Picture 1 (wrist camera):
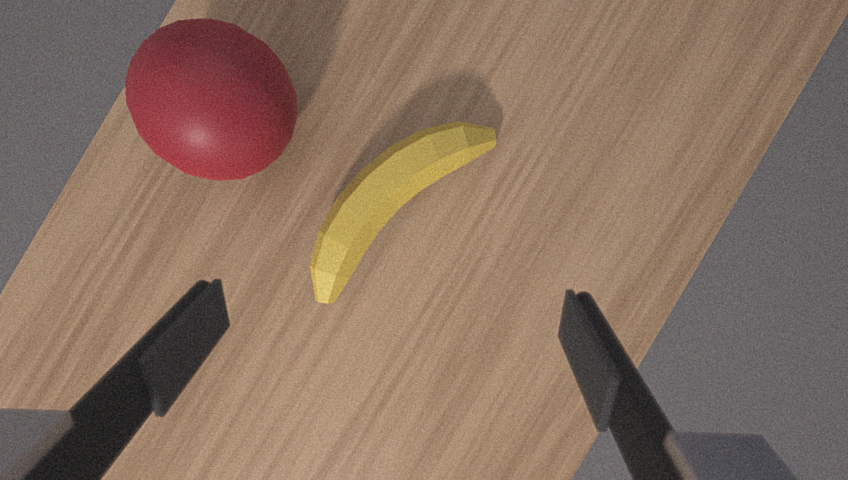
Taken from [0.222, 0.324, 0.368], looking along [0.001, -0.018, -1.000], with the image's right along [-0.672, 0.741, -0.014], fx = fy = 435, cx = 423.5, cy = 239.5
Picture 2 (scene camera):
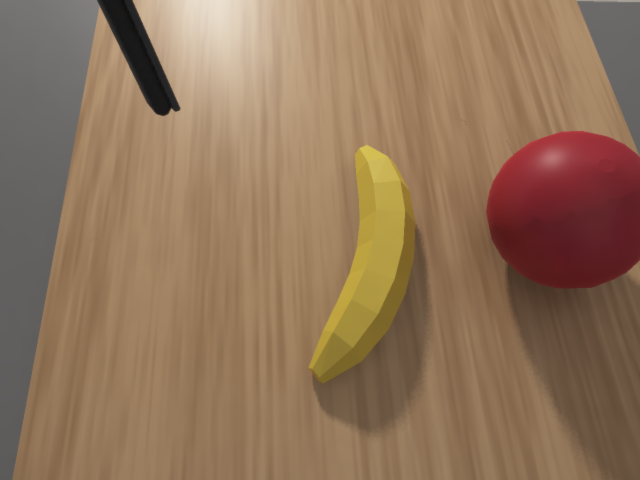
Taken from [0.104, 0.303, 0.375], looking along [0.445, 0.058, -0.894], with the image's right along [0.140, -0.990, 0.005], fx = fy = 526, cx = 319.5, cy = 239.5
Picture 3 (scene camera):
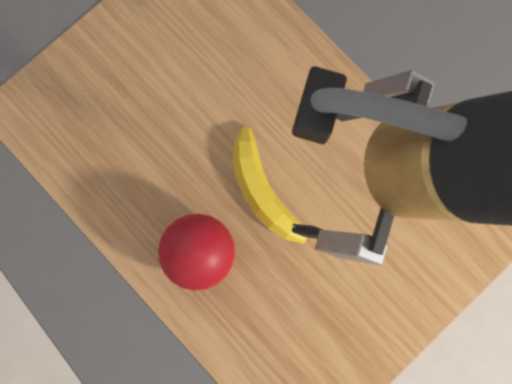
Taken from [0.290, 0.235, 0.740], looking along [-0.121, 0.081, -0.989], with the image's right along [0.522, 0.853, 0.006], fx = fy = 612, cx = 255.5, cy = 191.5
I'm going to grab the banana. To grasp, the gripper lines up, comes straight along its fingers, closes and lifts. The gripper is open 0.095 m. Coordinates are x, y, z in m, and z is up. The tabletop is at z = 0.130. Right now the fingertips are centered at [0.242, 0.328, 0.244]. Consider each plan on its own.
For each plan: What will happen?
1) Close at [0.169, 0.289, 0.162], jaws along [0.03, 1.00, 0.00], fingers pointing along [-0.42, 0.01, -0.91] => The fingers miss it, and close on air.
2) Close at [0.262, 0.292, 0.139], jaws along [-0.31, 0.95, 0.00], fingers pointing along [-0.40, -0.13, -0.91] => It's held firmly, and lifts cleanly.
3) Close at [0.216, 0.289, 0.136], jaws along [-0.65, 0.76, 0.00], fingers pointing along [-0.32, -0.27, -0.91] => It's held firmly, and lifts cleanly.
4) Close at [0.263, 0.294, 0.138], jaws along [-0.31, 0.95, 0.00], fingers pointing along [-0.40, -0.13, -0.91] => It's held firmly, and lifts cleanly.
